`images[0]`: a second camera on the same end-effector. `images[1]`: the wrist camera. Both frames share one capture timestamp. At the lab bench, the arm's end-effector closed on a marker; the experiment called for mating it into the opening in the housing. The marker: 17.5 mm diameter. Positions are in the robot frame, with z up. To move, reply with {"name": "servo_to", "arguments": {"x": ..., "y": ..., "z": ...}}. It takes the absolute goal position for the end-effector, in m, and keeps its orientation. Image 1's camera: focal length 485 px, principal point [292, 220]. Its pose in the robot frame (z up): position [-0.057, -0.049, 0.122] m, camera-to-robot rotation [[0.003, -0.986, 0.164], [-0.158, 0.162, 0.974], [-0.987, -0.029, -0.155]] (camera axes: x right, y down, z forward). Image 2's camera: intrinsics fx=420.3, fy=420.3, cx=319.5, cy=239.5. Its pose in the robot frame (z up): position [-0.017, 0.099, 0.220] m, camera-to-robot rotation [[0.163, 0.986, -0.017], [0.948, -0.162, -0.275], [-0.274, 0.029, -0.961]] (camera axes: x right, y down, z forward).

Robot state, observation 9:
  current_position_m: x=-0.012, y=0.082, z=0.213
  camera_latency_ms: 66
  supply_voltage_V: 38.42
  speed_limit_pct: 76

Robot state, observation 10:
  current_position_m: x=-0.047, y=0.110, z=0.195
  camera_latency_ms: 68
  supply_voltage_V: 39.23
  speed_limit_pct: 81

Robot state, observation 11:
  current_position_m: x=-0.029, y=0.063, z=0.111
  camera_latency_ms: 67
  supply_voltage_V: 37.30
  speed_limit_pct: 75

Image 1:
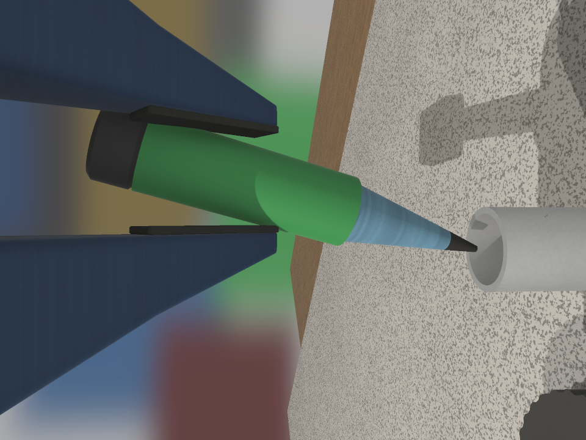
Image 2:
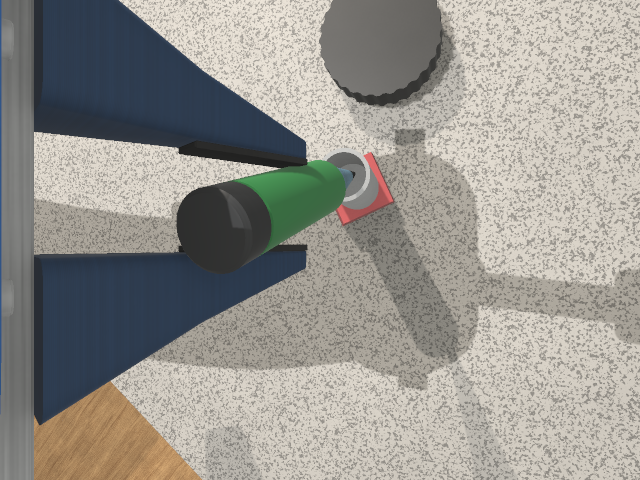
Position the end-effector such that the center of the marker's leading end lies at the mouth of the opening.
{"name": "servo_to", "arguments": {"x": -0.030, "y": 0.059, "z": 0.111}}
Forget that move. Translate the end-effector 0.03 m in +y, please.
{"name": "servo_to", "arguments": {"x": -0.029, "y": 0.093, "z": 0.111}}
